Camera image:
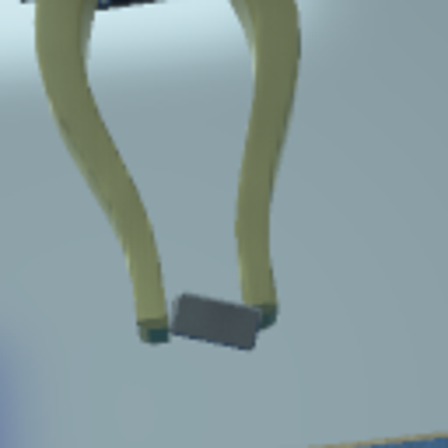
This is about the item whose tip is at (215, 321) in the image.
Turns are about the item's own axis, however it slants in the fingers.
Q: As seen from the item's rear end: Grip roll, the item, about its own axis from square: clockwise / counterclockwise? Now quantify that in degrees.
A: counterclockwise, 20 degrees
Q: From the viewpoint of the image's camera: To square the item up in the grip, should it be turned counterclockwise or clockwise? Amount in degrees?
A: counterclockwise, 20 degrees
